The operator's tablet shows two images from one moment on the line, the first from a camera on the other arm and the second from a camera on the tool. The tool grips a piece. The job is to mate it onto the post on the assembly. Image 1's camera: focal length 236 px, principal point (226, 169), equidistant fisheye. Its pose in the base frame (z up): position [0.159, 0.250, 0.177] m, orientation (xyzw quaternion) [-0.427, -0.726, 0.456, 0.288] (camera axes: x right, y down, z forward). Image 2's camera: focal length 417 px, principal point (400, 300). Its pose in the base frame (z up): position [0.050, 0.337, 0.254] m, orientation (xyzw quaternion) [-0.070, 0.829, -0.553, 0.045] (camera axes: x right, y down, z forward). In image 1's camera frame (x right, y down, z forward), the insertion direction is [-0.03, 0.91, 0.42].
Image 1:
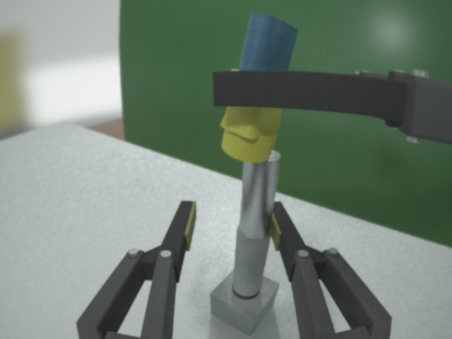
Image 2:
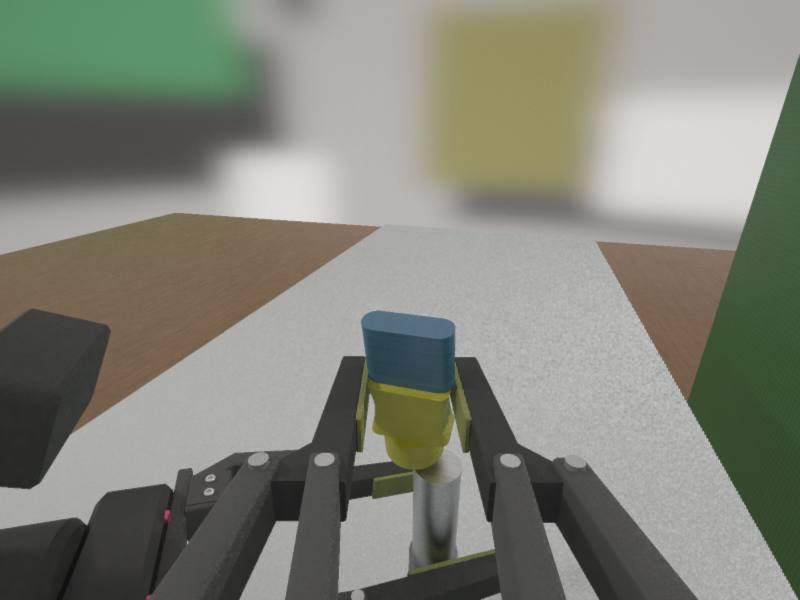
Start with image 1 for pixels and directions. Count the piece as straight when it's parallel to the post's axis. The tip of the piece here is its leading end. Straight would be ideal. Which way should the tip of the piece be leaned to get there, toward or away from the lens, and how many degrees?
Toward the lens, 6°

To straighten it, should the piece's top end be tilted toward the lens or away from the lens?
Away from the lens, 6 degrees.

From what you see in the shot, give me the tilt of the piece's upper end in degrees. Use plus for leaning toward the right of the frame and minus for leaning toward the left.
10°

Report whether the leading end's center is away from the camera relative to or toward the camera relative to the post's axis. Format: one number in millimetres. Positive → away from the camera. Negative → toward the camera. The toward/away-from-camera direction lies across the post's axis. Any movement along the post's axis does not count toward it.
-7.2
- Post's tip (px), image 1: (262, 154)
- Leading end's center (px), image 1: (246, 150)
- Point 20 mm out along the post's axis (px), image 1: (265, 114)
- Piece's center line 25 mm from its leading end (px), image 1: (258, 98)
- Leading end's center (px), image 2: (414, 444)
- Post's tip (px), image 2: (437, 464)
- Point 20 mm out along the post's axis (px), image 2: (439, 421)
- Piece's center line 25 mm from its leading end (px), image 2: (411, 398)
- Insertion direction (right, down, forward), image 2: [0.00, 0.92, 0.38]
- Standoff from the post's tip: 4.0 mm
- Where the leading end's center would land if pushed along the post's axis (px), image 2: (414, 452)
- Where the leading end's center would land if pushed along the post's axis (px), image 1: (245, 158)
